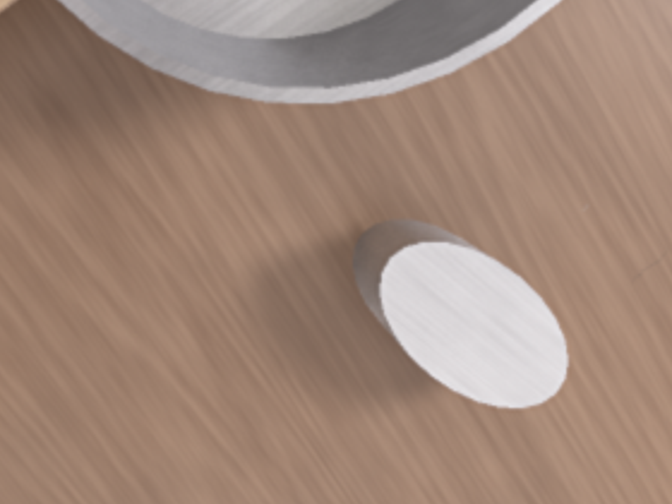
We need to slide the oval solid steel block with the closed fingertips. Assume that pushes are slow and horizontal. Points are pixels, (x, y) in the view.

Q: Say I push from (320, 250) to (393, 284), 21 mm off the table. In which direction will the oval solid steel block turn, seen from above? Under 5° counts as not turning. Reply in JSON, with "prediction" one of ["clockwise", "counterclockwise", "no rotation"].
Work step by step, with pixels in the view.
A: In the view, it goes mostly right.
The center of mass is at (456, 310). Projected to the push's height, it's at (461, 315).
The push's line passes through the center of mass.
Pushing right, through the center of mass, slides it with almost no turn.
Answer: {"prediction": "no rotation"}
